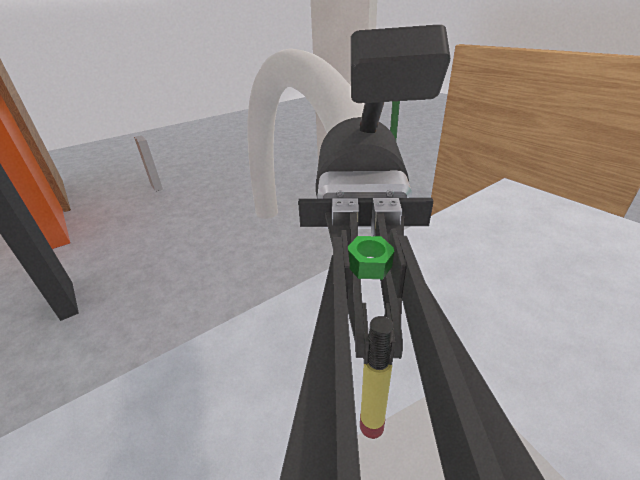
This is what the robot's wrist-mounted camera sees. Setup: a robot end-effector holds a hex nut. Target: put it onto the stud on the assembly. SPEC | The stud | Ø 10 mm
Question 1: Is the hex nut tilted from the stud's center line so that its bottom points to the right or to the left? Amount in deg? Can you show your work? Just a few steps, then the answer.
Bottom at [368, 265]
10 mm back along its center line: [371, 245]
If it were straight, that would be at [370, 245]
The difference has a component of 1.3 px to the right
At about 2.69 px/mm, that's 1.3 / 2.69 = 0.5 mm
Its tail end leans asin(0.5 / 10) = 3° that way, so its bottom points to the left
Answer: 3° left
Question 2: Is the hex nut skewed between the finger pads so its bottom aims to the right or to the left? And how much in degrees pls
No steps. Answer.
2° left
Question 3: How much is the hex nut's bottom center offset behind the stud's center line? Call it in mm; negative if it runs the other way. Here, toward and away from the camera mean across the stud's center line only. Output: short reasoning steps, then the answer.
Bottom at [368, 265], stud at [381, 324]
Gap along the axis ≈ 23.4 mm
Pushed straight on, it lands at [366, 307]
Its miss has a component of 14.8 px away from the viewer
Scale that way ≈ 1.78 px/mm
Offset = 14.8 / 1.78 = 8.3 mm
Answer: 8.3
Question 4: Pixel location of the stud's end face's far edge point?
[382, 315]
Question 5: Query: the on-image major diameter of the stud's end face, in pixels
24
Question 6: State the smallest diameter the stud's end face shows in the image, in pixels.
18
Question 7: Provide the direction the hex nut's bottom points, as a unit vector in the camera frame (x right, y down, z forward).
[-0.01, 0.80, 0.60]
